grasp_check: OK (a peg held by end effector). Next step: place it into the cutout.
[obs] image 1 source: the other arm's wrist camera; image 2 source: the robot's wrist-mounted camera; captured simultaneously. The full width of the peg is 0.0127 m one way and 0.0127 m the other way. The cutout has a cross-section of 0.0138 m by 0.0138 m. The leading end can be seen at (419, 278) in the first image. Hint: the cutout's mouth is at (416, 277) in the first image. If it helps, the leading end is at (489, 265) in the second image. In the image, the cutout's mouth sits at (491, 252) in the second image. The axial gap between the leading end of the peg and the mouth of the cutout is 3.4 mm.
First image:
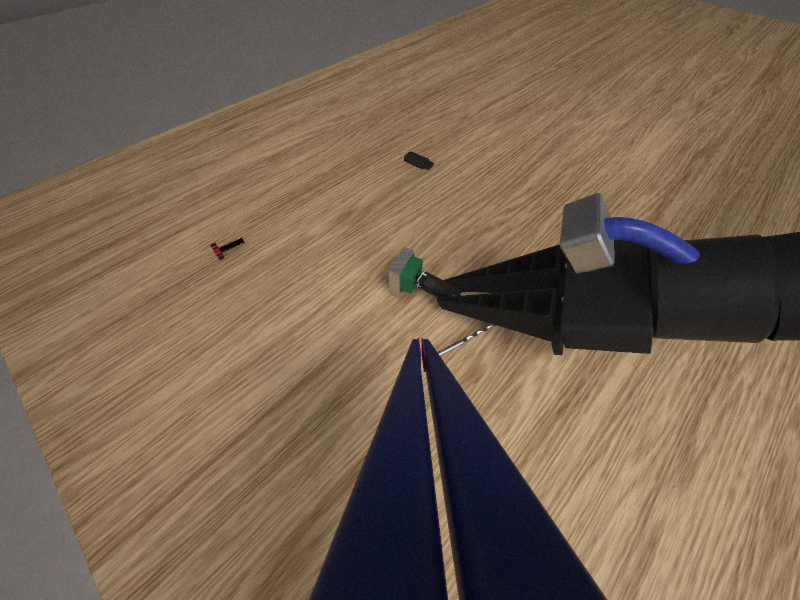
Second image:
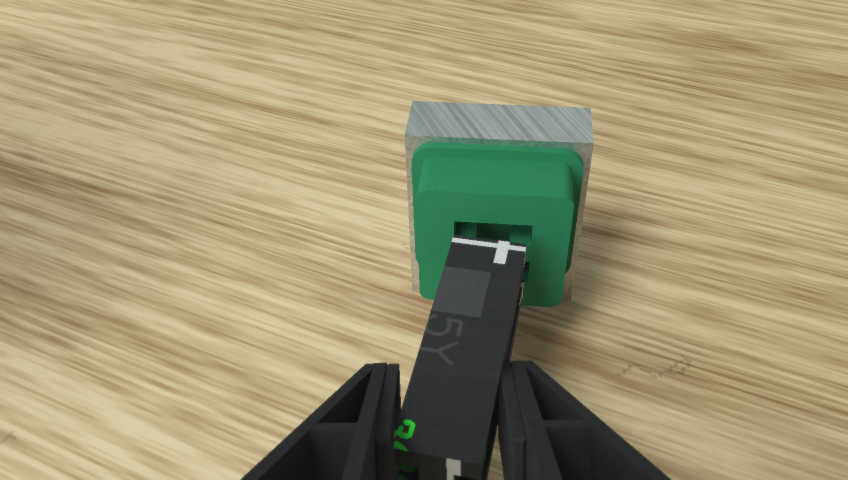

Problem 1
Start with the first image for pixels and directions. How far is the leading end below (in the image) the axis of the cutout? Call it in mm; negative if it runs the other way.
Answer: 0.3
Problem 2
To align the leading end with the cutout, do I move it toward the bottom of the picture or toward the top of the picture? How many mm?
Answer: 0.3 mm up
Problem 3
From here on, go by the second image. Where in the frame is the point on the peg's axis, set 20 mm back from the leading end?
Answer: (467, 352)
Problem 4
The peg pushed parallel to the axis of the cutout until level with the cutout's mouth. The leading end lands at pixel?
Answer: (490, 252)
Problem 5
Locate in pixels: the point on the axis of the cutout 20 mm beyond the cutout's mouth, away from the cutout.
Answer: (486, 336)
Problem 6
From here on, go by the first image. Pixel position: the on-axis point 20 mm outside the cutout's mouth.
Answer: (435, 284)
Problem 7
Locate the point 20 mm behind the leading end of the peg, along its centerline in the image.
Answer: (437, 287)
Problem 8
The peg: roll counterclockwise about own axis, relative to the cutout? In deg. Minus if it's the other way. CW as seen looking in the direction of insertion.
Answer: 1
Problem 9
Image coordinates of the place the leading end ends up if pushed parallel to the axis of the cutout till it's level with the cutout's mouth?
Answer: (416, 277)
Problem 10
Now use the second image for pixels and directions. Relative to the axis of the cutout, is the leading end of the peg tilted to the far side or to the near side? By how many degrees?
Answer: 1° to the near side
